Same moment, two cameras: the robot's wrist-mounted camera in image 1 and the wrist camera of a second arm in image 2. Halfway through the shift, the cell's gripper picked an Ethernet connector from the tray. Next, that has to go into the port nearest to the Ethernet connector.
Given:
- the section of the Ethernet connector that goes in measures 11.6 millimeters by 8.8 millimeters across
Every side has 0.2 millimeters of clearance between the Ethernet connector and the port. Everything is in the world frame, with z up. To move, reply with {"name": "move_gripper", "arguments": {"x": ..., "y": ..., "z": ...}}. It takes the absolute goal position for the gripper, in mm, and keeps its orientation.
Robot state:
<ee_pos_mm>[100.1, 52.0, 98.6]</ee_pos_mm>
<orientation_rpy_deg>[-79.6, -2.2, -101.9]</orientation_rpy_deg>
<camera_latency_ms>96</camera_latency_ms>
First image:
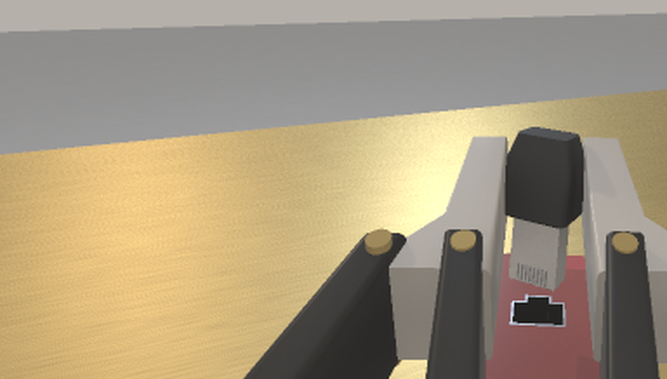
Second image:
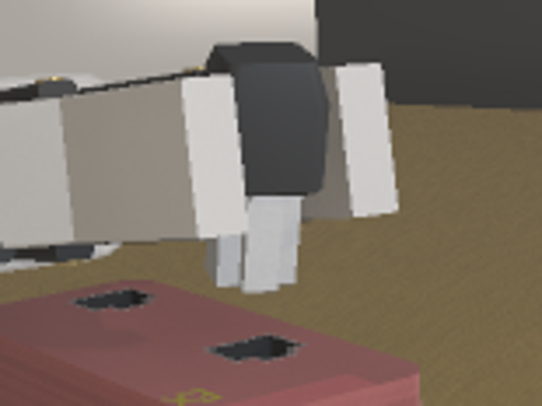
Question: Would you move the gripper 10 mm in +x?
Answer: {"name": "move_gripper", "arguments": {"x": 110.1, "y": 52.0, "z": 98.6}}
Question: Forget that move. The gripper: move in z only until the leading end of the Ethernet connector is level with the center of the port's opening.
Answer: {"name": "move_gripper", "arguments": {"x": 100.1, "y": 52.0, "z": 88.6}}
